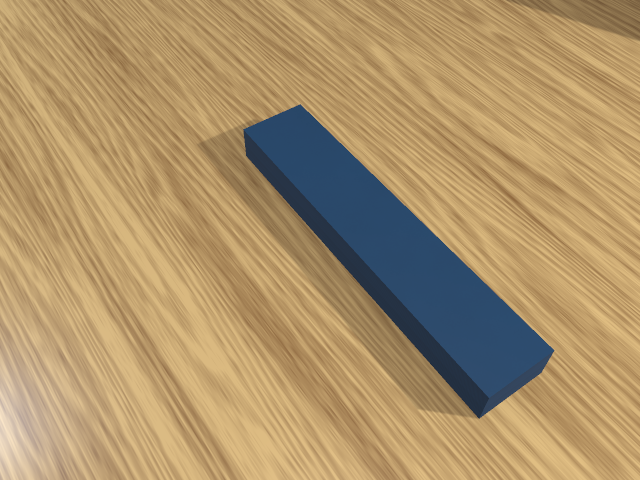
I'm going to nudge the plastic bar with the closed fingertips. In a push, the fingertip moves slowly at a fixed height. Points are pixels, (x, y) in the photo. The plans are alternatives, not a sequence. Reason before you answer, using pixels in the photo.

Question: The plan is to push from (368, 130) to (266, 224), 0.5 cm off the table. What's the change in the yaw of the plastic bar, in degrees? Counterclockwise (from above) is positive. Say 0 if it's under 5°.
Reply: Center of mass: (376, 238)
Looking along the push, its line passes 5.7 cm right of the center of mass.
Pushing on the right turns it counterclockwise.
Answer: 34

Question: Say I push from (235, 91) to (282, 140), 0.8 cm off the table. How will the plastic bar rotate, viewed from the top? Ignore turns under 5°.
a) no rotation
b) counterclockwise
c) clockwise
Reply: Center of mass: (376, 238)
Looking along the push, its line passes 0.1 cm left of the center of mass.
That leaves almost no lever to turn it.
Answer: a
